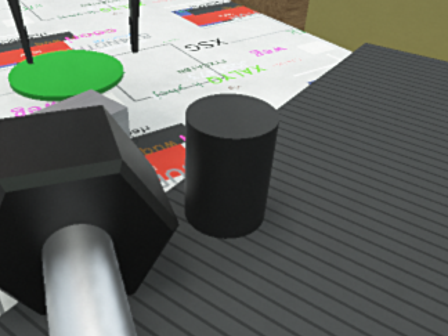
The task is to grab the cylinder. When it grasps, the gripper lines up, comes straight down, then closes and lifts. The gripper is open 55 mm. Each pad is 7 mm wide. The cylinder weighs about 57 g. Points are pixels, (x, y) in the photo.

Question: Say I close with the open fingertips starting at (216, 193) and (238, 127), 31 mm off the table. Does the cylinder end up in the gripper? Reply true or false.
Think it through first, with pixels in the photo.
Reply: Way in: clear.
The fingers overlap it by 22 mm from their tips.
Width at the pads: 38 mm
Once gripped, the pads press on it head-on.
Weight: about 57 g
Center of mass: (227, 166), 0 mm horizontally from the middle of where it's gripped
The pads can hold that.
Answer: true
